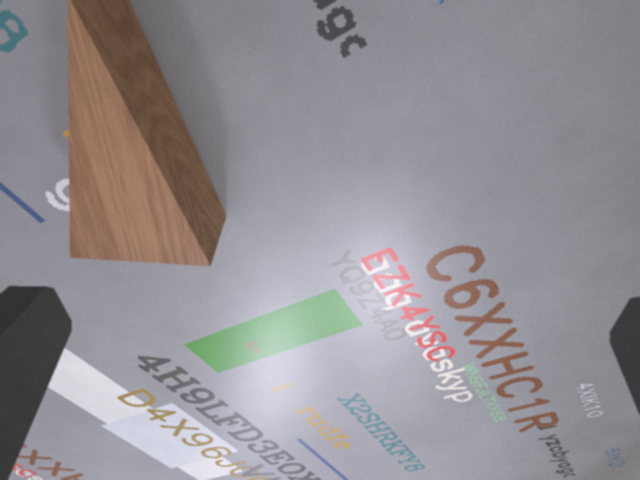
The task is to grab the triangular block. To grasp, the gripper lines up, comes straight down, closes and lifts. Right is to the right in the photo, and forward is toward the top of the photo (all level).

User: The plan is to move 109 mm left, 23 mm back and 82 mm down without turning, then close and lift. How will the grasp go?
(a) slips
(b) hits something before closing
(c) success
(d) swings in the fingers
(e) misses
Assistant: b

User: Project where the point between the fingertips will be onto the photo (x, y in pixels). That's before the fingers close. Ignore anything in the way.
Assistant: [30, 170]

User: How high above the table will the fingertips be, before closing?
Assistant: 15 mm

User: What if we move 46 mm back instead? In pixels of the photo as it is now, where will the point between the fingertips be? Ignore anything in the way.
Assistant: [331, 436]

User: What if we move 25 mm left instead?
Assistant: [200, 306]
